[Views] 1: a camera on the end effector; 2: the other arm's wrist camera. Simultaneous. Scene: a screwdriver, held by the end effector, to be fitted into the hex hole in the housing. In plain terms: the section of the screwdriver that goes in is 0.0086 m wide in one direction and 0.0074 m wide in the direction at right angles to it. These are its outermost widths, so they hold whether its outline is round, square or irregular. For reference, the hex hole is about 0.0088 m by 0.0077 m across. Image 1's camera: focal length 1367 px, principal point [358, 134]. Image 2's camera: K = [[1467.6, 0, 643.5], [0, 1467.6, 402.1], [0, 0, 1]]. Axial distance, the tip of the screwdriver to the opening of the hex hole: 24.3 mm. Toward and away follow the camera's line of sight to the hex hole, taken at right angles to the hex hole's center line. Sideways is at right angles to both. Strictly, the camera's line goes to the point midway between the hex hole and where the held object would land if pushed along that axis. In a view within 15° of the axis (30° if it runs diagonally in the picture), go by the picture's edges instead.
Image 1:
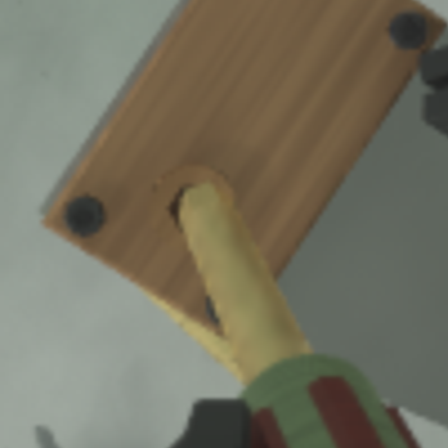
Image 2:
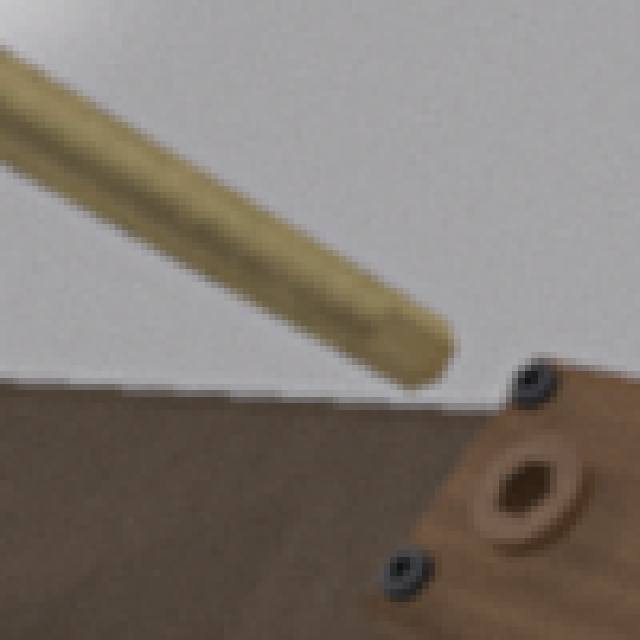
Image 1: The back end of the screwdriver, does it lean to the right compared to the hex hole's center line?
yes

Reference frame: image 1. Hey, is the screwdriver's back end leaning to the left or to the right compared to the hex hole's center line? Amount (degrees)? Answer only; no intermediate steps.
7.9 degrees right

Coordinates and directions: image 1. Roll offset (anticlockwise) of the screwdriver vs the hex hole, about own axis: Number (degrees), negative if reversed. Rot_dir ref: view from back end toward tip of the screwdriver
22.4

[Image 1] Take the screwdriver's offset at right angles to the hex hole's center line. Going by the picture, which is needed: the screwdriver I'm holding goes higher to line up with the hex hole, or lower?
lower

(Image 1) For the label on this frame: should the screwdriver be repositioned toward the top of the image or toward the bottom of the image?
Bottom

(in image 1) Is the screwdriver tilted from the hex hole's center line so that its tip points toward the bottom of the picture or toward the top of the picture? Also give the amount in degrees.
12.8 degrees up

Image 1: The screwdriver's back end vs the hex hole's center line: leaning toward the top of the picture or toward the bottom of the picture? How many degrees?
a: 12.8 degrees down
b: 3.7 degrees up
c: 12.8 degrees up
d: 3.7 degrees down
a

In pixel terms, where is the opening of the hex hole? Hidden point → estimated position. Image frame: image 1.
[193, 209]

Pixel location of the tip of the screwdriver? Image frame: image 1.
[204, 206]

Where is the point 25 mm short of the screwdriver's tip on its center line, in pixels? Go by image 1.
[232, 266]

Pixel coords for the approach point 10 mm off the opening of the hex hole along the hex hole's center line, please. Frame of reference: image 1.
[193, 216]

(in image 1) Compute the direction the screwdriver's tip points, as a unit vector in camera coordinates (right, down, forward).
[-0.26, -0.28, 0.92]

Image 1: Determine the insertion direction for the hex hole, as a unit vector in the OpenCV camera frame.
[-0.13, -0.06, 0.99]

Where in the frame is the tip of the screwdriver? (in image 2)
[433, 359]

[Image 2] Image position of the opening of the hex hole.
[525, 487]

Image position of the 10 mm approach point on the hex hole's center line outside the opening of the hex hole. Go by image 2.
[479, 437]

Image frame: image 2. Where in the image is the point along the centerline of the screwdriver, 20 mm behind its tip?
[279, 268]

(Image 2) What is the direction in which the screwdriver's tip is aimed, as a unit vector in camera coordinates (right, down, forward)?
[0.64, 0.41, 0.65]

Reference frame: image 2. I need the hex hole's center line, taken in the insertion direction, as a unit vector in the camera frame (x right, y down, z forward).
[0.45, 0.60, 0.66]

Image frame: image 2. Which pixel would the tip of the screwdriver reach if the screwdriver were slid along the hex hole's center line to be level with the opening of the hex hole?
[549, 489]

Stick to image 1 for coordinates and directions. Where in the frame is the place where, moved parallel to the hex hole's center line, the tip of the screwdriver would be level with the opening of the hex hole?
[202, 189]
